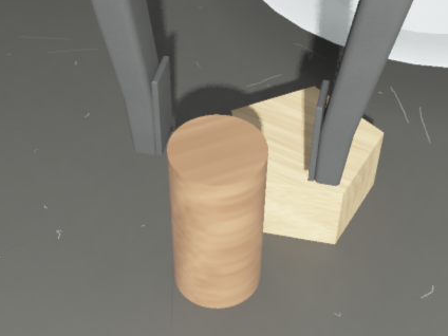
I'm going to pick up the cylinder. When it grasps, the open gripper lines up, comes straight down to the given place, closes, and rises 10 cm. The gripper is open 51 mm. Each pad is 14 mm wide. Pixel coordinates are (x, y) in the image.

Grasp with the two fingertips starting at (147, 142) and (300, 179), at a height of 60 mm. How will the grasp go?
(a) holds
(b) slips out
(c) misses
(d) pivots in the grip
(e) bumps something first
a
